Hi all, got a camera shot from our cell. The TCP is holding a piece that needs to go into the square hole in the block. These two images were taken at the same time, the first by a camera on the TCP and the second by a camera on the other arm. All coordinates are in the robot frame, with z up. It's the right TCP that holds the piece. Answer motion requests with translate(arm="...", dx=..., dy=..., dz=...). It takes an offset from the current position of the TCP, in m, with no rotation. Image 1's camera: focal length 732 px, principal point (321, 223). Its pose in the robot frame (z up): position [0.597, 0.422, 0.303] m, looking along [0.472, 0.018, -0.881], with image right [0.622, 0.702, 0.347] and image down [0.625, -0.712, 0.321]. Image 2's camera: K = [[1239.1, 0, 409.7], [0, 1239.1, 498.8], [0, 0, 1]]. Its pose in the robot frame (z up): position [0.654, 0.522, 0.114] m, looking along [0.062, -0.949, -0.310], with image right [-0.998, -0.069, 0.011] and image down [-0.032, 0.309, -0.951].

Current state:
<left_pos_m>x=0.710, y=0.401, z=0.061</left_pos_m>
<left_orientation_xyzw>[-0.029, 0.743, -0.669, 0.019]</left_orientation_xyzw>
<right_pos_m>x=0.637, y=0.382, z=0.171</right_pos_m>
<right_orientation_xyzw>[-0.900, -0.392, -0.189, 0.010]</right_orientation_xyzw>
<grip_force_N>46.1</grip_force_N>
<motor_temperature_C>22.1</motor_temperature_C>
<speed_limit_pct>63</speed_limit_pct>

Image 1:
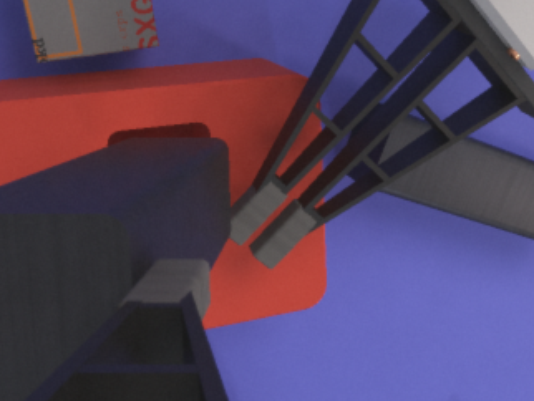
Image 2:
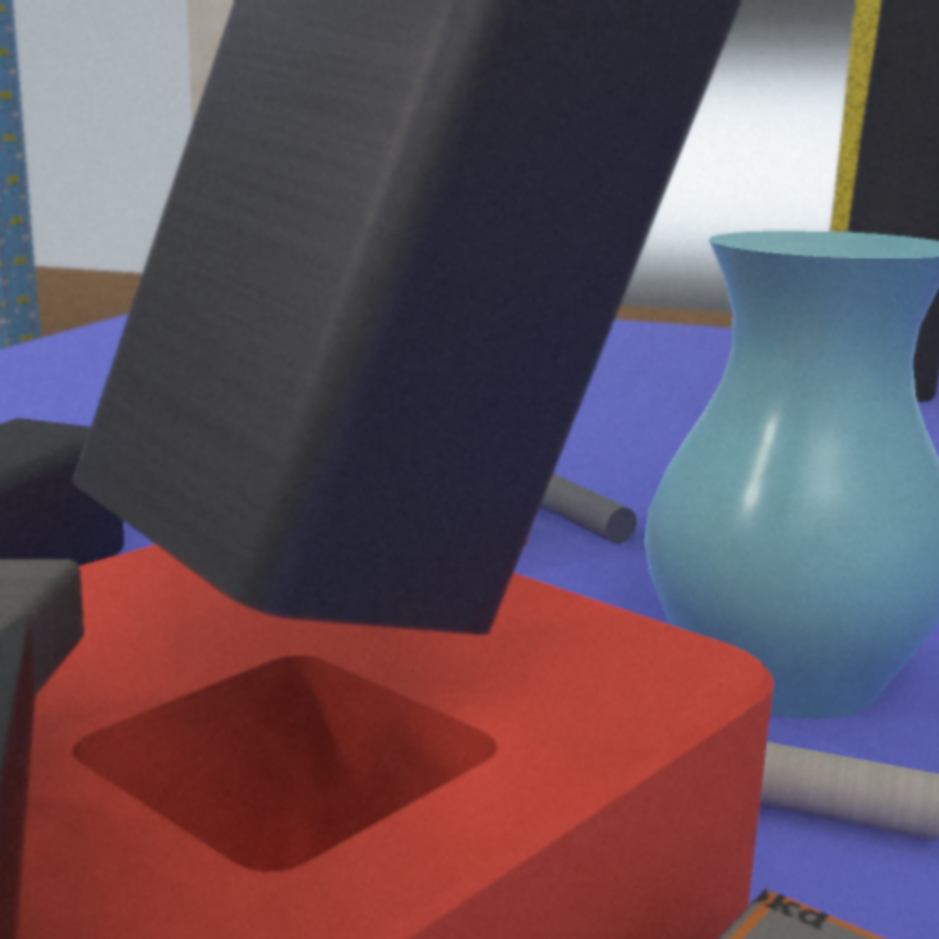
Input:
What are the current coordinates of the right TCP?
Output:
x=0.637, y=0.382, z=0.171
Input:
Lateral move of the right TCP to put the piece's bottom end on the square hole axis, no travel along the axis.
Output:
translate(arm="right", dx=0.000, dy=-0.001, dz=0.000)
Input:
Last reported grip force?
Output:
46.1 N
